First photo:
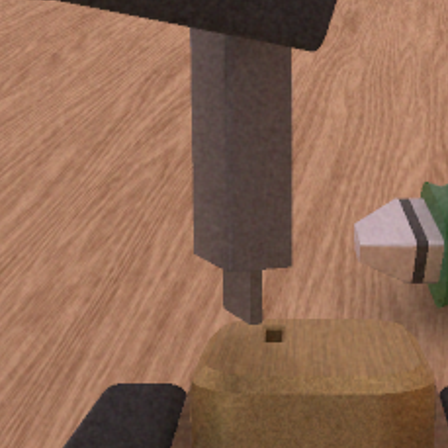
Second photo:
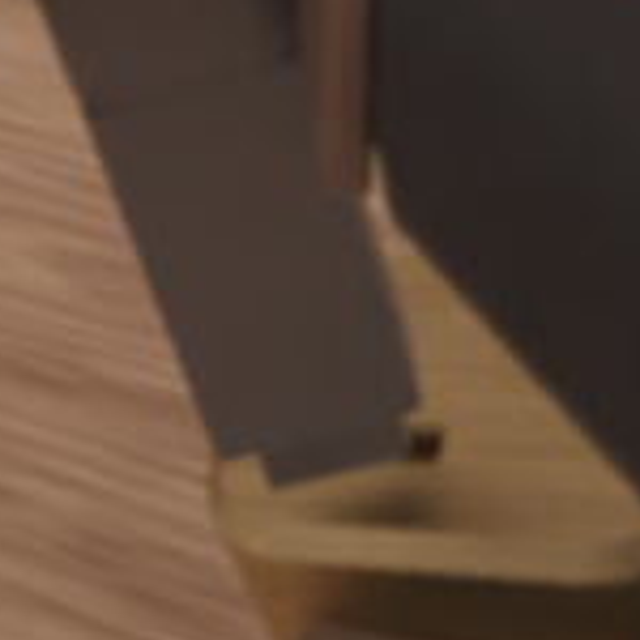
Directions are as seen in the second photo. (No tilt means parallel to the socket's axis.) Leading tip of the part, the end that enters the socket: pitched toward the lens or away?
Away
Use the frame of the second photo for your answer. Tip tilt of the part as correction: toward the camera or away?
As correction, the tip should be tilted 3° toward the camera.
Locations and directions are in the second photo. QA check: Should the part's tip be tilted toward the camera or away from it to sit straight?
The tip should be tilted 3° toward the camera.
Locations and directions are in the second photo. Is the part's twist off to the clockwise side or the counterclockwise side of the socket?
counterclockwise
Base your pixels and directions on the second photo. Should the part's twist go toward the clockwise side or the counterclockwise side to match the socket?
clockwise
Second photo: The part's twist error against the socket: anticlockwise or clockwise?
The twist error is anticlockwise.
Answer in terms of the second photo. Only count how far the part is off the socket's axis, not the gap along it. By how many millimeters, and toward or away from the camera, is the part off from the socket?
2 mm toward the camera.
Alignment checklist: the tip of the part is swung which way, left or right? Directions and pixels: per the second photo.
left
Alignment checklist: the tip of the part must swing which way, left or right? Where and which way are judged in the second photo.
right
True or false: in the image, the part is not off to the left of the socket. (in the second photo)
False
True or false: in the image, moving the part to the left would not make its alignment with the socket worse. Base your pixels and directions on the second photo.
False
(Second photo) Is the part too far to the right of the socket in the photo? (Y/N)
N
